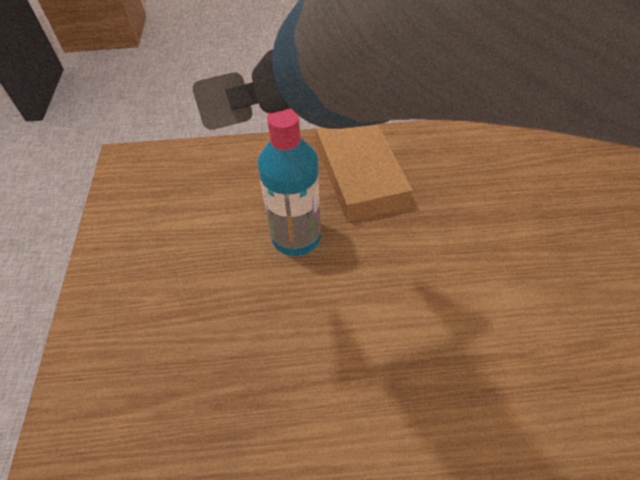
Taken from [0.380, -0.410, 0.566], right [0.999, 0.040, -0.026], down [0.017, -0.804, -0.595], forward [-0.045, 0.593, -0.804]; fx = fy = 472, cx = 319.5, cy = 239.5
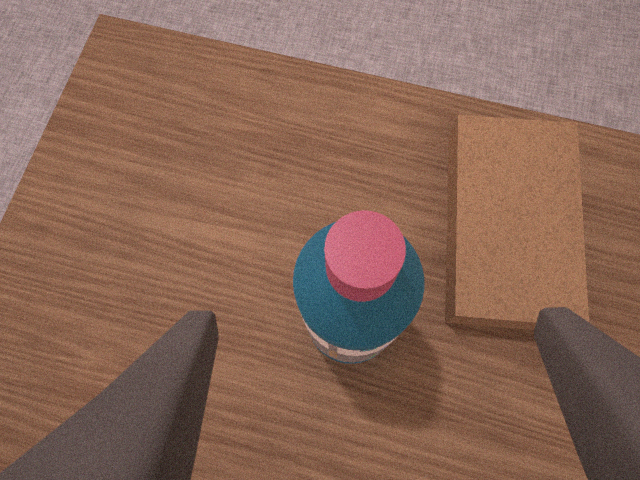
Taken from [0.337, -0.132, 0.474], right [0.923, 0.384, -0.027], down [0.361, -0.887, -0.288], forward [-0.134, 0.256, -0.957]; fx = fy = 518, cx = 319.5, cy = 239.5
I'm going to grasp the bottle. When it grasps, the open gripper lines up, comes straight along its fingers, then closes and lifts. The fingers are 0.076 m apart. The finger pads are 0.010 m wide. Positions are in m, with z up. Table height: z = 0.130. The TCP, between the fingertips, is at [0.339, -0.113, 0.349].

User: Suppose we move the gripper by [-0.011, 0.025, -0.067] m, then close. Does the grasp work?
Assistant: Yes.

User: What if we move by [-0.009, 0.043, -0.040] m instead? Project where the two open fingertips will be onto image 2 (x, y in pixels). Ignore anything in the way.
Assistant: [274, 212] and [501, 209]

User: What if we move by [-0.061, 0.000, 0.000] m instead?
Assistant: [2, 232] and [298, 229]

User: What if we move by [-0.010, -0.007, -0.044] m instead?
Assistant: [210, 350] and [449, 349]

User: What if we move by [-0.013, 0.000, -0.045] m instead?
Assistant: [209, 326] and [443, 324]

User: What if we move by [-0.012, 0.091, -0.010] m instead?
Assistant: [317, 38] and [566, 32]

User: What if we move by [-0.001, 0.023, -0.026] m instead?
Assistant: [265, 263] and [521, 260]

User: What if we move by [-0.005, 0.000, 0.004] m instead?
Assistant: [195, 314] and [523, 311]

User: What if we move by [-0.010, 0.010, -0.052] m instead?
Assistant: [237, 306] and [459, 304]
